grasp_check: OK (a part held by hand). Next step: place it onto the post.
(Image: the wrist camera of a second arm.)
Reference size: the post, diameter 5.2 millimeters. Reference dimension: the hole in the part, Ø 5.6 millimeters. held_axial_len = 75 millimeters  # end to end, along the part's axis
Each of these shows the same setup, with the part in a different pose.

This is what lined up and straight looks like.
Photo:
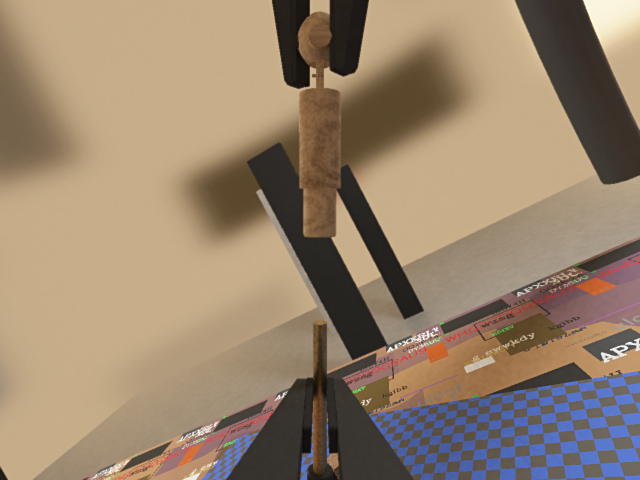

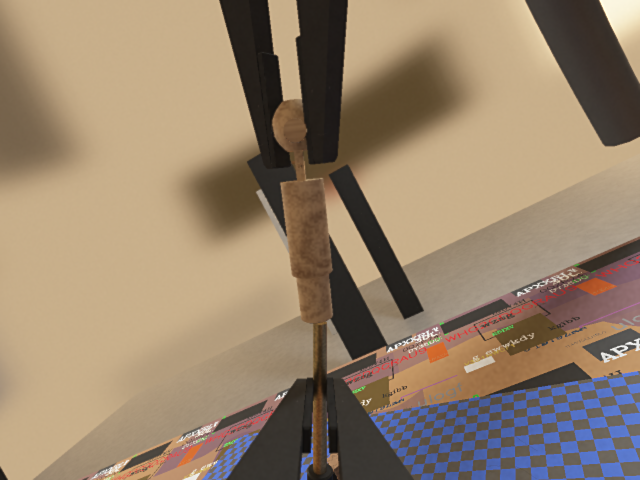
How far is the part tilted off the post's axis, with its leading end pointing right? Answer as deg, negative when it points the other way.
6
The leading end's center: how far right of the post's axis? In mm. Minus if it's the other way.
-1.1
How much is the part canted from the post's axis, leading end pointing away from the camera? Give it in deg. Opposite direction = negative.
6
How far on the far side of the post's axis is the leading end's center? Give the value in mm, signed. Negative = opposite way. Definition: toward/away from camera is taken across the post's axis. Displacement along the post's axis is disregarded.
-0.7
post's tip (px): x=319, y=322
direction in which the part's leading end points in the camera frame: [0.10, 0.97, 0.20]

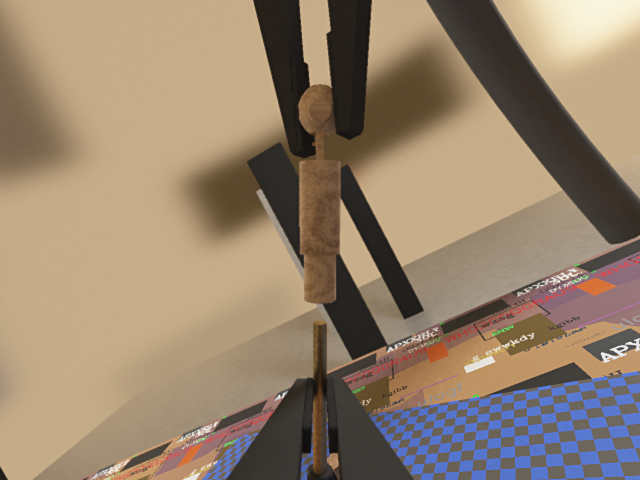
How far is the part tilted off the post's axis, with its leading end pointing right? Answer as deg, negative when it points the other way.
0
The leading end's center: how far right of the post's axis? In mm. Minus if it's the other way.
0.0
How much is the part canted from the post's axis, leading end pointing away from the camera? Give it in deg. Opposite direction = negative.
0
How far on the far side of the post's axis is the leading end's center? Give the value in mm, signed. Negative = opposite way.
0.0
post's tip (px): x=319, y=322
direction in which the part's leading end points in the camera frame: [0.00, 1.00, 0.09]

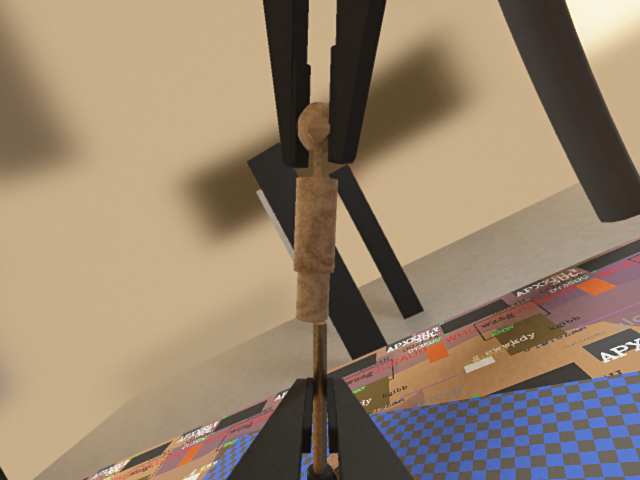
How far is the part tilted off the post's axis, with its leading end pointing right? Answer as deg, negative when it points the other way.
-2
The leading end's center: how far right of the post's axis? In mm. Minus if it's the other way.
-2.9
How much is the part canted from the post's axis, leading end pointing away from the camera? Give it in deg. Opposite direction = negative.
-1
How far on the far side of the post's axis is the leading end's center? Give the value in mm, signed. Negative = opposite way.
-2.6
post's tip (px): x=319, y=322
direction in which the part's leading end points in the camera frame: [-0.04, 1.00, 0.07]

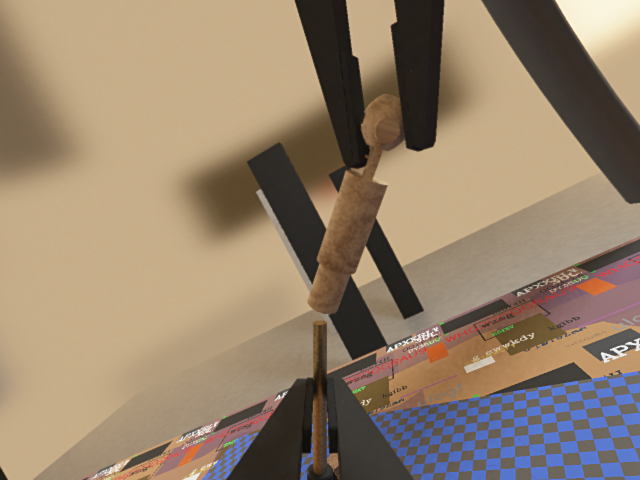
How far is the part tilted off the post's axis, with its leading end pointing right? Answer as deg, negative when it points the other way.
-17
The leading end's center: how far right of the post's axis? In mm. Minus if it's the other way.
0.8
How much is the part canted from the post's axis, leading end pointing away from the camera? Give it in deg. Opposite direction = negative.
13
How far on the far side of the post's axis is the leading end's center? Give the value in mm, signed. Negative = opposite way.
1.0
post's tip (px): x=319, y=322
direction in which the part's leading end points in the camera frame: [-0.30, 0.90, 0.31]

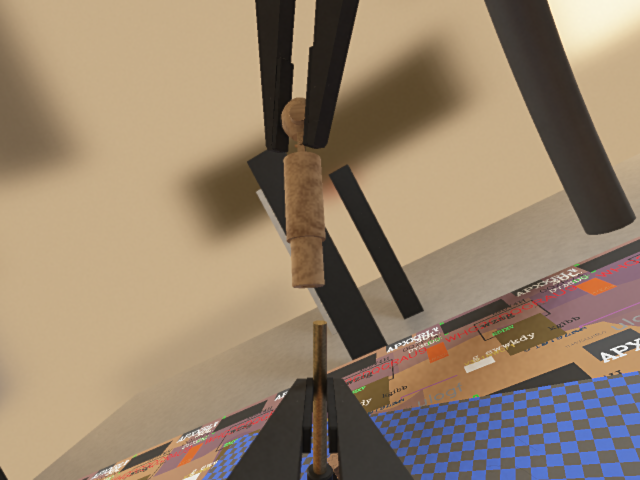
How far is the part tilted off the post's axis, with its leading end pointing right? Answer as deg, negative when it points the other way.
3
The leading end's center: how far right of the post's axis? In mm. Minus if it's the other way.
-4.2
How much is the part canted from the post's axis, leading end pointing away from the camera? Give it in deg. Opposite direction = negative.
-19
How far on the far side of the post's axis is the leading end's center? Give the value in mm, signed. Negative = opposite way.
-1.1
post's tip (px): x=319, y=322
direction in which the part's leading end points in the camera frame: [0.06, 0.97, -0.23]

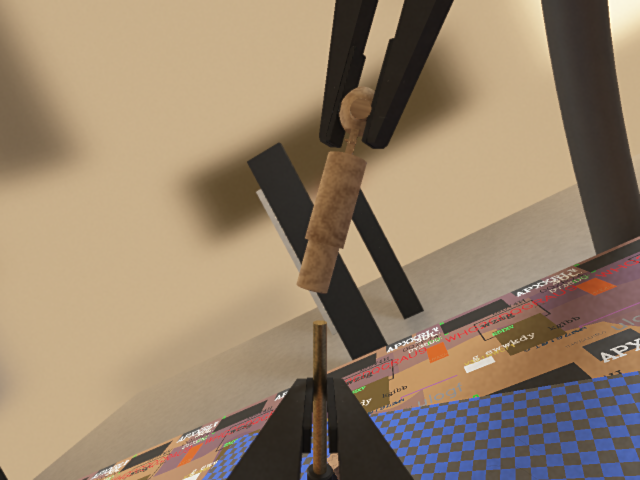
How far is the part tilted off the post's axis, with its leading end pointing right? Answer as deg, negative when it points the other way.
-15
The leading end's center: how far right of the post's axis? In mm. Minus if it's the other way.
-3.1
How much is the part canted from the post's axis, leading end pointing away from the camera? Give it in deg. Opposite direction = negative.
-5
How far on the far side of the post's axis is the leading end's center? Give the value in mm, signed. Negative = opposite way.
0.1
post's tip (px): x=319, y=322
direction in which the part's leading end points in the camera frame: [-0.27, 0.96, 0.00]
